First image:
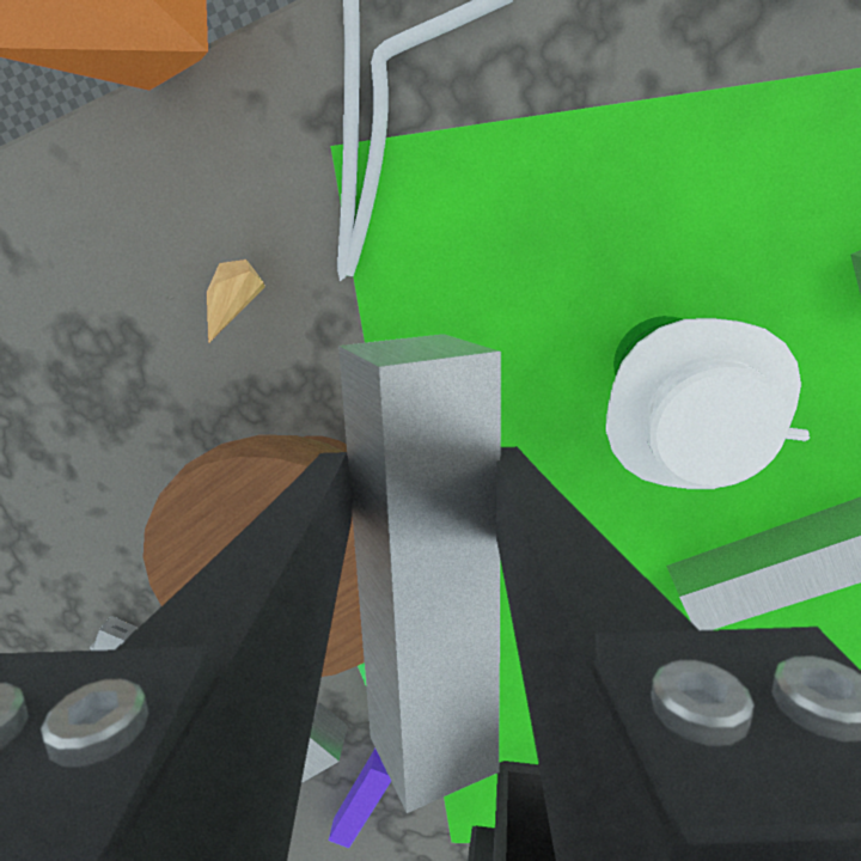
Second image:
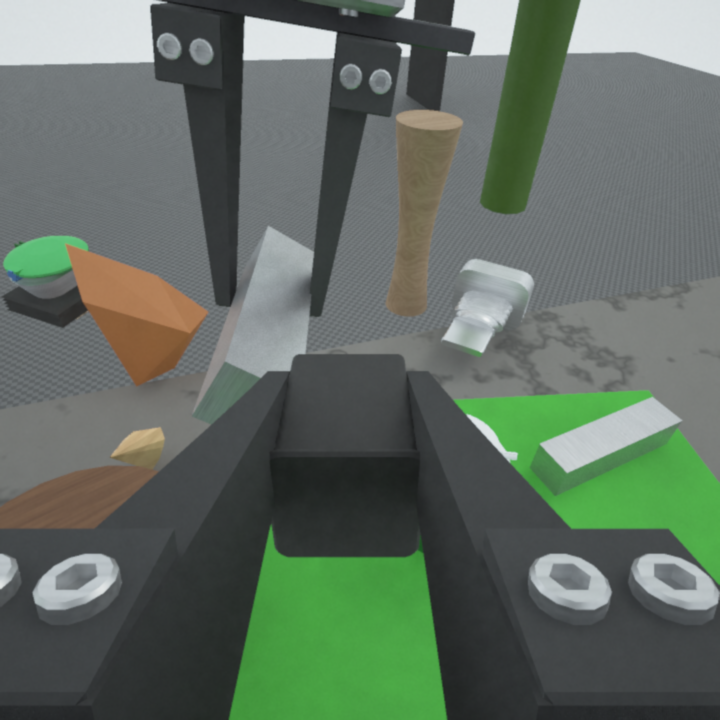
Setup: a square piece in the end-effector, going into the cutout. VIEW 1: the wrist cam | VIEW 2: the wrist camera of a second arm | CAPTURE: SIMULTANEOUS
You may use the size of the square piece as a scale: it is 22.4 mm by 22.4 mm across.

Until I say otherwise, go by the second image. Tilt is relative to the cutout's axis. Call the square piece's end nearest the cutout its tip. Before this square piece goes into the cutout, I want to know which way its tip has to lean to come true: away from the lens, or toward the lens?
Toward the lens
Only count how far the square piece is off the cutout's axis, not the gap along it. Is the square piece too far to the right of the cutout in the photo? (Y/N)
N
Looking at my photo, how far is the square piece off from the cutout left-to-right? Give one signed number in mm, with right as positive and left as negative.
-27 mm
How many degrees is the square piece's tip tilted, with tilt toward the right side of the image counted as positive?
2.1°
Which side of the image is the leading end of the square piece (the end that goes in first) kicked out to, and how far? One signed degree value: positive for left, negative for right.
-2.1°
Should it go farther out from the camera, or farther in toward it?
Farther in toward the camera, 13 mm.
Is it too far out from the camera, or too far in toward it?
Too far out from the camera, 13 mm.
